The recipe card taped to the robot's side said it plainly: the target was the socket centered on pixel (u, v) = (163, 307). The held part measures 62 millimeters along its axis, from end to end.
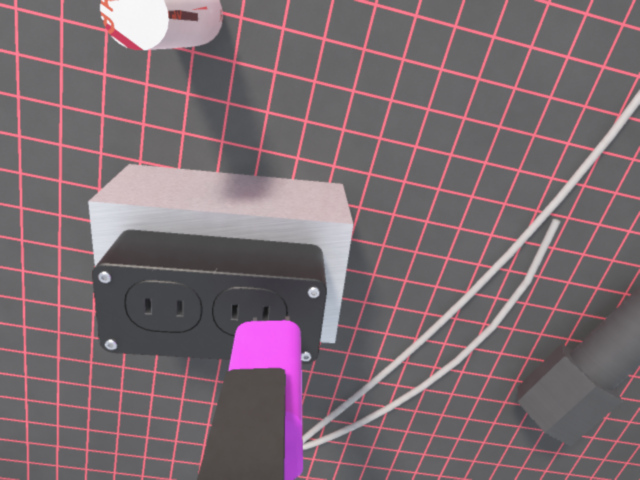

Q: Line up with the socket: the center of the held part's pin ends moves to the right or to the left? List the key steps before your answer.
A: Tip at [271, 323], socket at [163, 307]
Gap along the axis ≈ 8.9 mm
Pushed straight in, it lands at [272, 310]
Its miss has a component of 106.4 px to the right
Scale that way ≈ 2.47 px/mm
Offset = 106.4 / 2.47 = 43.1 mm
So: left
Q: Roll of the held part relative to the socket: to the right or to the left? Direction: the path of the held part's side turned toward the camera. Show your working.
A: Across its tip, its midline runs from [253, 323] to [289, 322]
Matched to the socket, that would run from [253, 321] to [289, 324]
So it's rolled about 7° to the left
So: left
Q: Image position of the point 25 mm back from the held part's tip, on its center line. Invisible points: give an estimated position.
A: [268, 365]
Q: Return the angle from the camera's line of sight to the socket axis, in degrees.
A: 36 deg
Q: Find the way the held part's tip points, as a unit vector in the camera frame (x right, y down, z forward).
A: [-0.04, -0.43, 0.90]
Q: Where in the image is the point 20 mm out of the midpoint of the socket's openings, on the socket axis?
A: [150, 337]
